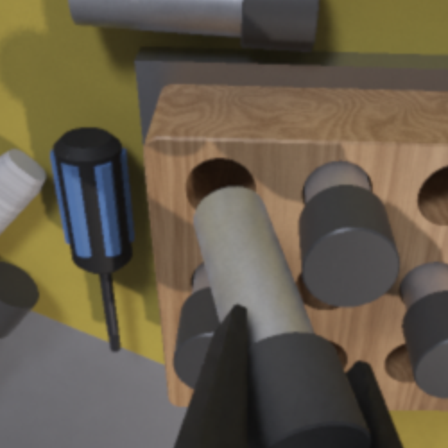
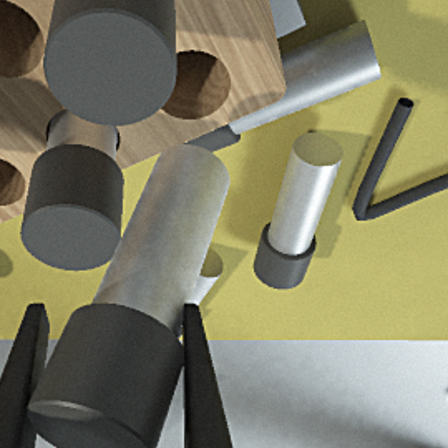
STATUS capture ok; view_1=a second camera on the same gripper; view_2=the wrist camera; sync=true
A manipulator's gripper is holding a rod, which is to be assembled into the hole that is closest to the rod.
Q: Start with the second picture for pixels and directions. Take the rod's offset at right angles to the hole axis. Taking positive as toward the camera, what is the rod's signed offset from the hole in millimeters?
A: -7 mm
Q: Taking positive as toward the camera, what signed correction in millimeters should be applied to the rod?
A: +7 mm
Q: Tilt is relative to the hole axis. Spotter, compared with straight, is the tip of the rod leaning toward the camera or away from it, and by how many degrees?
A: Away from the camera, 2°
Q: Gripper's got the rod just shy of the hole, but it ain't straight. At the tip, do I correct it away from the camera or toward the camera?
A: Toward
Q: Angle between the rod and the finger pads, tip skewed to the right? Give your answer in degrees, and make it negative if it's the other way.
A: 17
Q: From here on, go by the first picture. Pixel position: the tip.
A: [230, 217]
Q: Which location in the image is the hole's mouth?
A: [221, 190]
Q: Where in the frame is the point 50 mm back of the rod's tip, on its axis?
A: [283, 379]
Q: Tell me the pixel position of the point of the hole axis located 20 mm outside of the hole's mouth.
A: [217, 229]
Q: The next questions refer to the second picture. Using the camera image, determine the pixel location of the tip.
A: [192, 175]
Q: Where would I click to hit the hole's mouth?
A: [190, 86]
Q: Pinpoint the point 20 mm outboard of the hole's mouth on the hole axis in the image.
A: [192, 139]
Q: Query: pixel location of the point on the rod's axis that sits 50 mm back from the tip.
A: [122, 351]
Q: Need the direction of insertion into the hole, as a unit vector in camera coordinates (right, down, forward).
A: [0.00, -0.81, 0.59]
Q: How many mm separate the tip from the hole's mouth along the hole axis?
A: 24 mm
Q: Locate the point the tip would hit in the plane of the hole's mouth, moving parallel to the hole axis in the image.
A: [189, 110]
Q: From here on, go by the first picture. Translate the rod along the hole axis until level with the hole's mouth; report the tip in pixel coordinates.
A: [233, 170]
